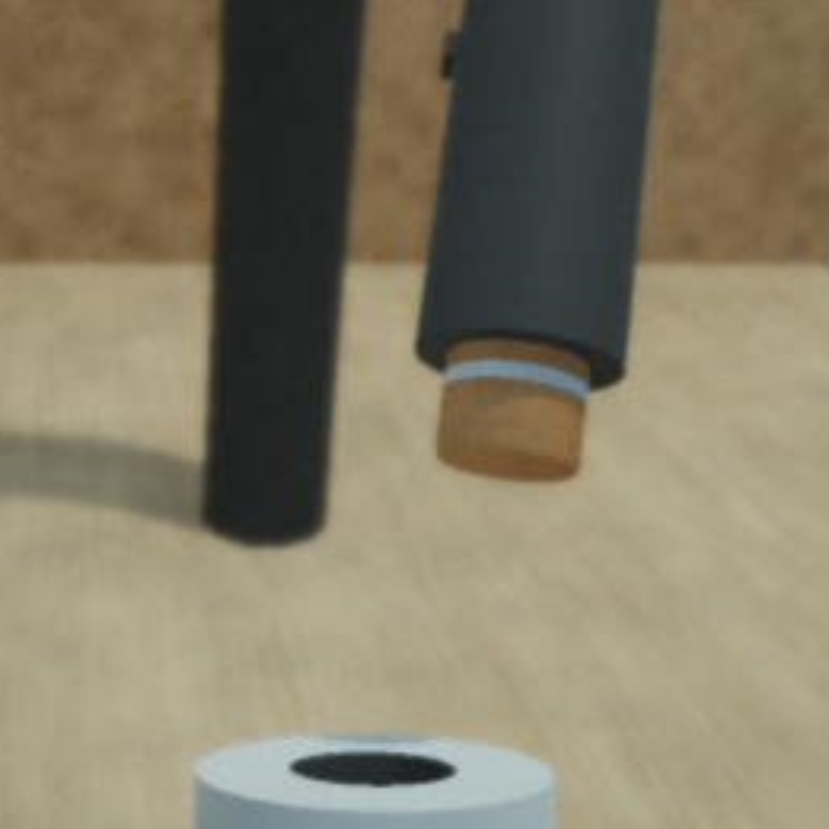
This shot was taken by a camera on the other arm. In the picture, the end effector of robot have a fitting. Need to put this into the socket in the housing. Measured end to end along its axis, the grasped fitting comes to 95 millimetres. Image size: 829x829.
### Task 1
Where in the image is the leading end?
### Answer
(505, 465)
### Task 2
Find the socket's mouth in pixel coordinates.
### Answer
(372, 767)
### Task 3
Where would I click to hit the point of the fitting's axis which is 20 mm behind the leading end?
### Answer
(534, 220)
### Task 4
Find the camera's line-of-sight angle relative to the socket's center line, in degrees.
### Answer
78
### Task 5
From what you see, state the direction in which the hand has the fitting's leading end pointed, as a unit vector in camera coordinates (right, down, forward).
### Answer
[-0.16, 0.94, -0.29]
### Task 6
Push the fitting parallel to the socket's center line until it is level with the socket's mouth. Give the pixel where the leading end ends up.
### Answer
(509, 755)
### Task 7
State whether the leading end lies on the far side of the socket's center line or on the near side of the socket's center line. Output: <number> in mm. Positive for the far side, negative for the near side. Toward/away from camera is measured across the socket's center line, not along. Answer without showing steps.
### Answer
6
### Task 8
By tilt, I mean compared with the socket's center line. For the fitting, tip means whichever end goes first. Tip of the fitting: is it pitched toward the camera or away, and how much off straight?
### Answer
Toward, 11°
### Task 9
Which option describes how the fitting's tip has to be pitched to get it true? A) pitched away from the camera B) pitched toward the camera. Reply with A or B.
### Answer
A
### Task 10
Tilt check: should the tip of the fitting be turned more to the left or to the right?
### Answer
right
